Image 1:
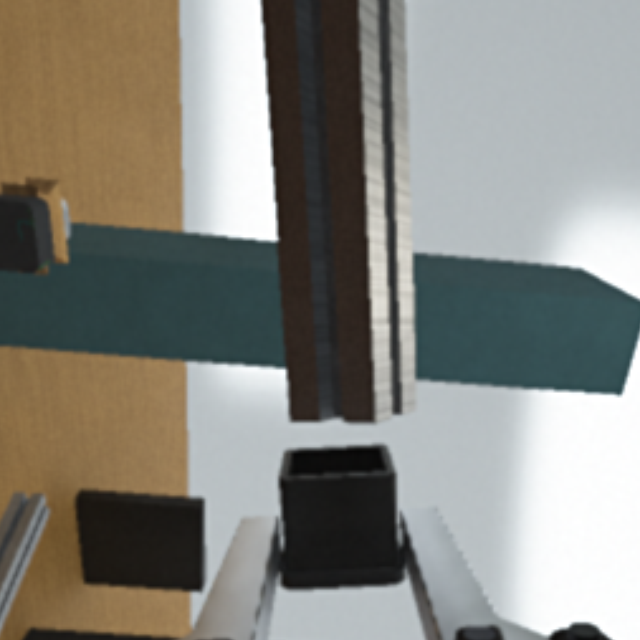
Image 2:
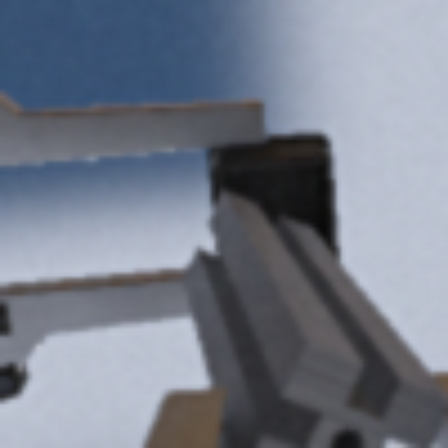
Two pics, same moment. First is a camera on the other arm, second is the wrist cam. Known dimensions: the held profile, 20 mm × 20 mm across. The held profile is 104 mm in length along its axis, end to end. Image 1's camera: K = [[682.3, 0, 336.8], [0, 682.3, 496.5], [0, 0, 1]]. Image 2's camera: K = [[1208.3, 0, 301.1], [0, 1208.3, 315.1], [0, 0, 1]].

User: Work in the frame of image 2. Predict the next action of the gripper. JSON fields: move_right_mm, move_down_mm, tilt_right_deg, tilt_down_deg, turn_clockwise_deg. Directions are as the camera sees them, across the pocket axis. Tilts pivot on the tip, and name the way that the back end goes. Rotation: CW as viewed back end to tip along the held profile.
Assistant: {"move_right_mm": 6.7, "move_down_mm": -4.8, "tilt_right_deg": -6, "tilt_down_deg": 1, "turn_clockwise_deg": -30}
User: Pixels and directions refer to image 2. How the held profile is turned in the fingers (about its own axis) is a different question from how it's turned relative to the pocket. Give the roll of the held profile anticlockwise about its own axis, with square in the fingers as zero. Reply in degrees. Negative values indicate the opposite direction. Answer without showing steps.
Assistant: -30
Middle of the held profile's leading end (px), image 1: (354, 416)
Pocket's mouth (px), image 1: (336, 460)
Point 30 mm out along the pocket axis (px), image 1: (329, 325)
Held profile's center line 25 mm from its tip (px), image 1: (348, 293)
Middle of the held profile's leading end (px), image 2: (247, 254)
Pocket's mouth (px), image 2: (277, 219)
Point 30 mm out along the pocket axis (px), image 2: (284, 252)
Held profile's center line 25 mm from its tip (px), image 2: (263, 284)
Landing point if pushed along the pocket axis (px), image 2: (246, 241)
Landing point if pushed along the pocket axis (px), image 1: (356, 468)
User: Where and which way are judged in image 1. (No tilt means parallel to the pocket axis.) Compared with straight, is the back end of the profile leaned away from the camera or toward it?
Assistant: Away from the camera
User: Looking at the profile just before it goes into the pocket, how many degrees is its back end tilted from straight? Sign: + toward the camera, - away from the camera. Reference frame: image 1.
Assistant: -6°
